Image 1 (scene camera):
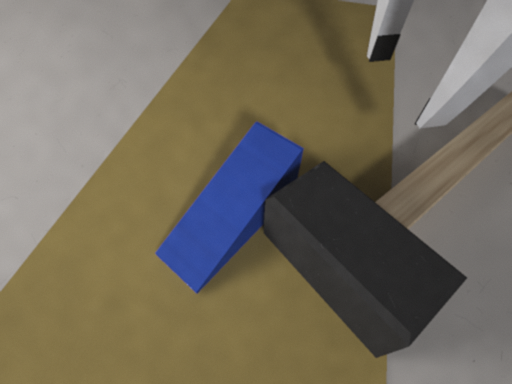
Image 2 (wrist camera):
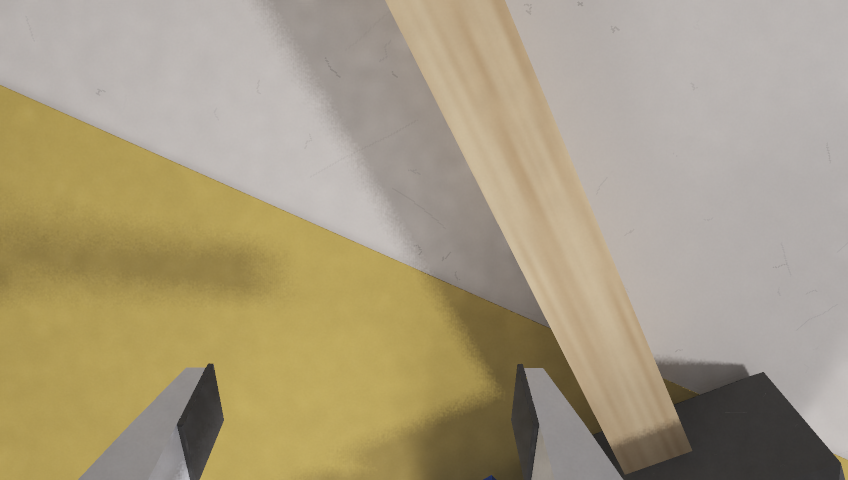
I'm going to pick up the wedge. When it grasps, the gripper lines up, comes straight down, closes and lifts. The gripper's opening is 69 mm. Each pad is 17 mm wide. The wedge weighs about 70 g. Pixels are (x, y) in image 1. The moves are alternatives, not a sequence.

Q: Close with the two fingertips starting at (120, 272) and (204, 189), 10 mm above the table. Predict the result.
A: A finger hits the wedge on the way in.

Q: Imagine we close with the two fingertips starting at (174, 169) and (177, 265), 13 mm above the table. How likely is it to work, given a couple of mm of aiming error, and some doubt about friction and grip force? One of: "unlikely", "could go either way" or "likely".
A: unlikely
